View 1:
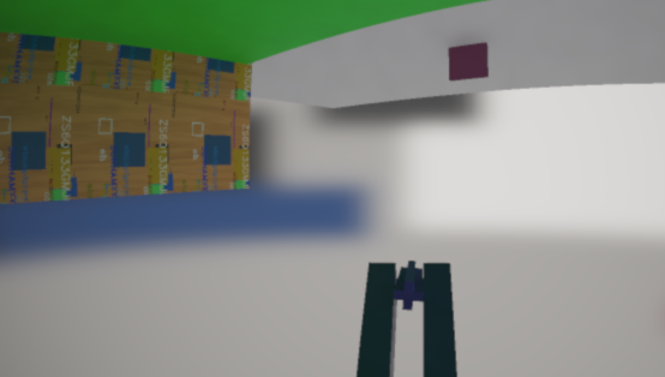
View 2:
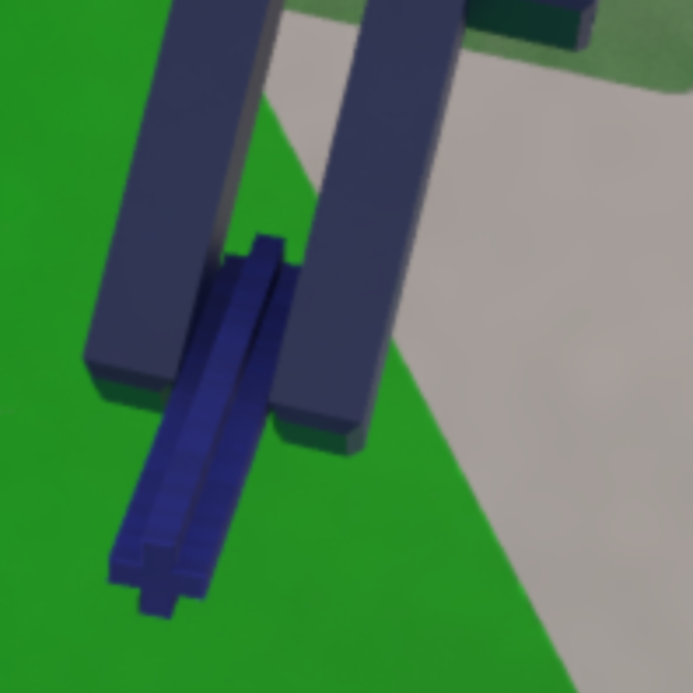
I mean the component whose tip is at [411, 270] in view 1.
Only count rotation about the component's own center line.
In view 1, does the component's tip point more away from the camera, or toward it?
Away
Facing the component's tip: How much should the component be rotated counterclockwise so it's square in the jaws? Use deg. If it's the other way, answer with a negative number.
-4
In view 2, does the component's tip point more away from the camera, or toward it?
Toward
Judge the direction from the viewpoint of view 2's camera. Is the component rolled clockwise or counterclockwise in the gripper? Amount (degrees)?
Counterclockwise, 4°
